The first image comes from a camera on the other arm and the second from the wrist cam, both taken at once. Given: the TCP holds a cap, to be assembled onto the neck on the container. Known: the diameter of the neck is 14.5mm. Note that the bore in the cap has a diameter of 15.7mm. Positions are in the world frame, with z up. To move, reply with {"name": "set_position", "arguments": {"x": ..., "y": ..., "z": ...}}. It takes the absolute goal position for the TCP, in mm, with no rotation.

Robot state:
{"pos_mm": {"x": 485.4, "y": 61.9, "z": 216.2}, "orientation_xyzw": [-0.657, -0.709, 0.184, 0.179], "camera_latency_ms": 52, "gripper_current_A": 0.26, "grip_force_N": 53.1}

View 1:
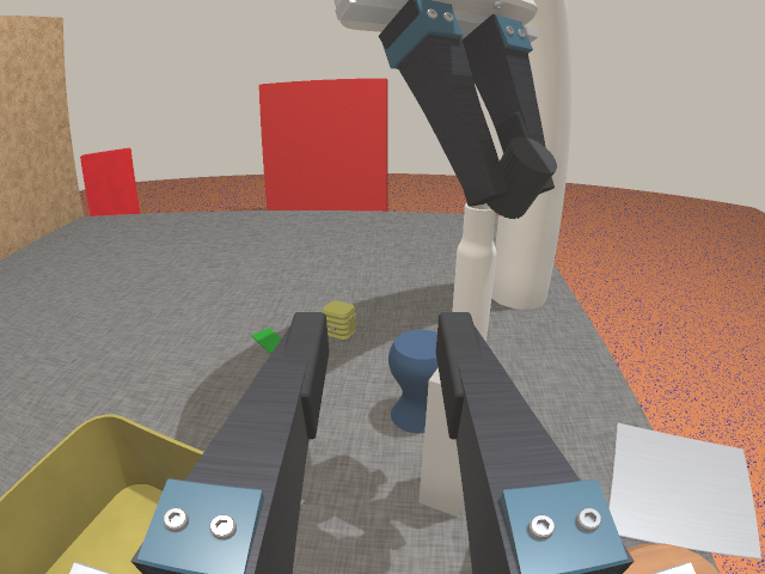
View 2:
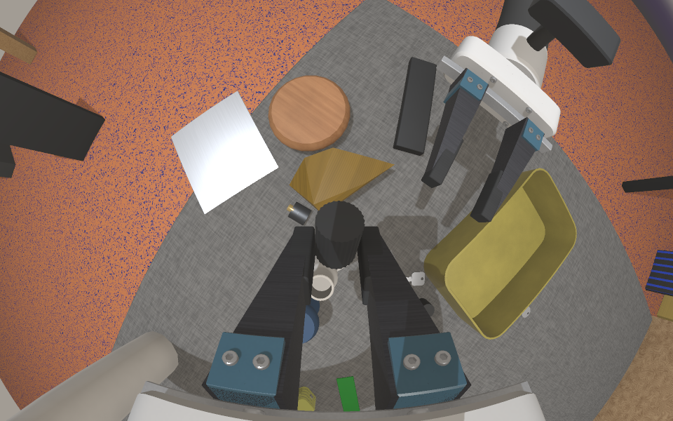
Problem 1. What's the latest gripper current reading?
0.26 A
